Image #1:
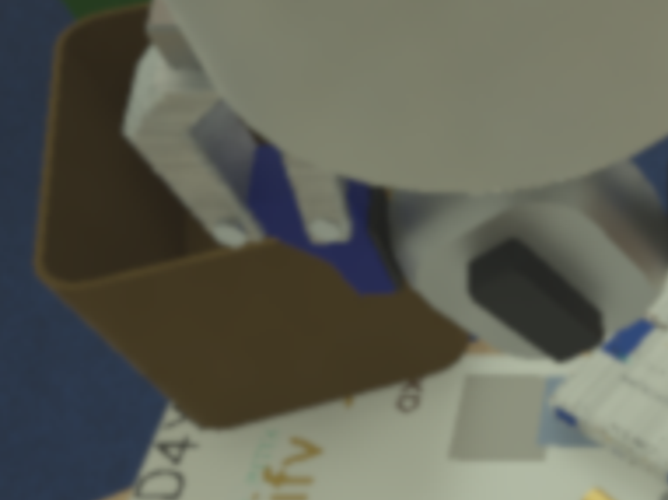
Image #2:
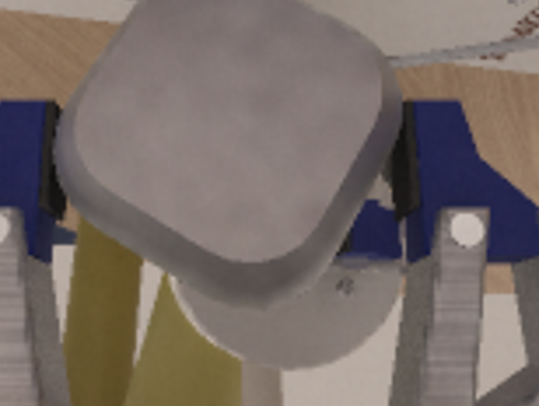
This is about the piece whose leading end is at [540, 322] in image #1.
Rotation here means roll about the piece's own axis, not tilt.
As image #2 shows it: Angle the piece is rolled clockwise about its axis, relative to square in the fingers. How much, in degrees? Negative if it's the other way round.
31.0
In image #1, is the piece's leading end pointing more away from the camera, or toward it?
Toward
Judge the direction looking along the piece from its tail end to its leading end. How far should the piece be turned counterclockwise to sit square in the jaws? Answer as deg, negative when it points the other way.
31.0
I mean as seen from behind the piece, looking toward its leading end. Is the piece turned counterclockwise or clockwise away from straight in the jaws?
Clockwise
